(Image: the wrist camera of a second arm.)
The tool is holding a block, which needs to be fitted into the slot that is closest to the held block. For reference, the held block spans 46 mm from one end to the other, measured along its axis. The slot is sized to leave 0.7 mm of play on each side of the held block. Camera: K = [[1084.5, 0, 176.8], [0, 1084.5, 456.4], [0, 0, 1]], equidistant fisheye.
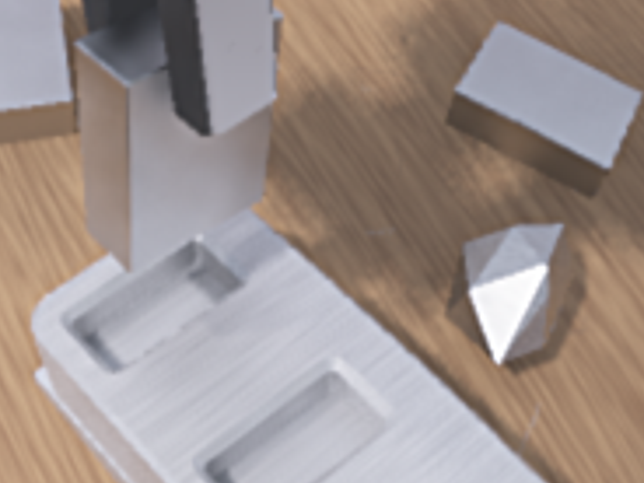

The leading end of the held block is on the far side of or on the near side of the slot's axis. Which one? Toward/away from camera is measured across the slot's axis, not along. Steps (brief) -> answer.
Leading end at [175, 214], slot at [155, 297]
Gap along the axis ≈ 21.6 mm
Pushed straight in, it lands at [183, 279]
Its miss has a component of 13.6 px to the far side
Scale that way ≈ 3.83 px/mm
Offset = 13.6 / 3.83 = 3.6 mm
Final answer: Far side
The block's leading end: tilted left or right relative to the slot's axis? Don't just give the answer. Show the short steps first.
Leading end at [175, 214]
20 mm back along its center line: [177, 138]
If it were straight, that would be at [167, 144]
The difference has a component of 11.2 px right
At about 5.54 px/mm, that's 11.2 / 5.54 = 2.0 mm
Its tail end leans asin(2.0 / 20) = 6° that way, so its leading end points left
Final answer: Left
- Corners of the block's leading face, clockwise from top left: [87, 230], [216, 161], [261, 200], [131, 273]
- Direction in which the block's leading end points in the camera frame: [-0.02, 0.51, 0.86]
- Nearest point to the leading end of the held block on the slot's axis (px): [145, 232]
